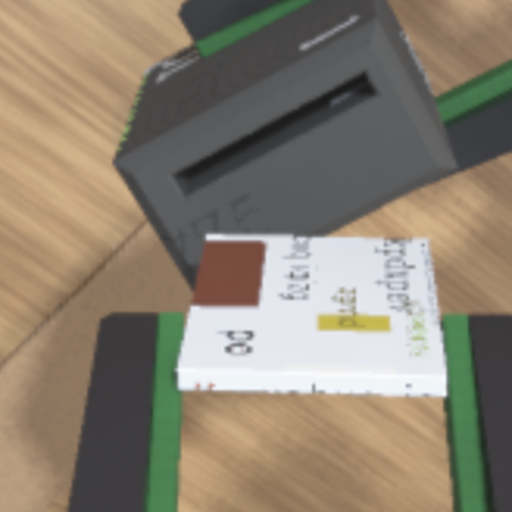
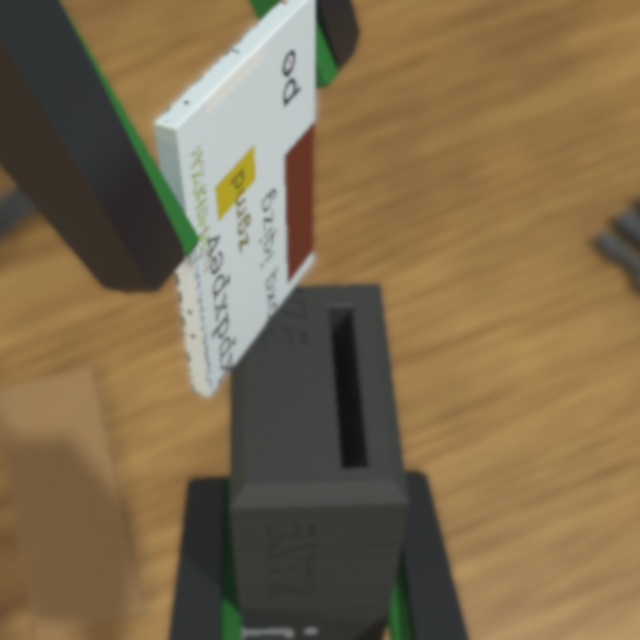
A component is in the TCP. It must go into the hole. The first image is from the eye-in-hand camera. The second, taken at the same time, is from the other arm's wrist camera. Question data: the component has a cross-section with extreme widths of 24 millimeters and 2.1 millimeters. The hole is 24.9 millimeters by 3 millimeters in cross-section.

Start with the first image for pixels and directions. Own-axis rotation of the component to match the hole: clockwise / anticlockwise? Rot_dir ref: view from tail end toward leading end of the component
Anticlockwise
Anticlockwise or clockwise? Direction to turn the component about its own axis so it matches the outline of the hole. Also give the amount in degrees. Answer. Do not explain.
Anticlockwise, 30°
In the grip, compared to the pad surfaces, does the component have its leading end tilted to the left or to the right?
Right
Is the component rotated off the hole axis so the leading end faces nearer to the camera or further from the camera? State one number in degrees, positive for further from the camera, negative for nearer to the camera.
-2
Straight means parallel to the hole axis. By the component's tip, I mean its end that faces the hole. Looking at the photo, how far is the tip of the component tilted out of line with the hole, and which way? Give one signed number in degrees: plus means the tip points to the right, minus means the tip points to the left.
2°
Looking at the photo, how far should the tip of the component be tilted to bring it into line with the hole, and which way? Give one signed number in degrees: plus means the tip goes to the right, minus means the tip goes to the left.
-2°
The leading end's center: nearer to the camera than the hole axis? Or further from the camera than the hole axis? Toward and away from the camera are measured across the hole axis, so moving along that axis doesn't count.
Further
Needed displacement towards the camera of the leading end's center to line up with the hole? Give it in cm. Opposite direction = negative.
0.93
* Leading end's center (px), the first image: (317, 245)
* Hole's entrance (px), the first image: (273, 136)
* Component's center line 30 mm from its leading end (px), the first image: (311, 373)
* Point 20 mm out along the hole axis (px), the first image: (270, 194)
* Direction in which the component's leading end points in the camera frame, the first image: [0.06, -0.40, 0.92]
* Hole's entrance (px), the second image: (347, 380)
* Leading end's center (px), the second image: (256, 323)
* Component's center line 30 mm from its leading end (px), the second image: (241, 72)
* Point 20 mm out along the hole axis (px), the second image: (356, 254)
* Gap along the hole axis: 1.01 cm
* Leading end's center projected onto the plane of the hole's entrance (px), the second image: (259, 381)
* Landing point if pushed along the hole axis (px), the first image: (315, 214)
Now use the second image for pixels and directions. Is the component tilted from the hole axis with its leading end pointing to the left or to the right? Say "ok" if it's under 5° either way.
ok
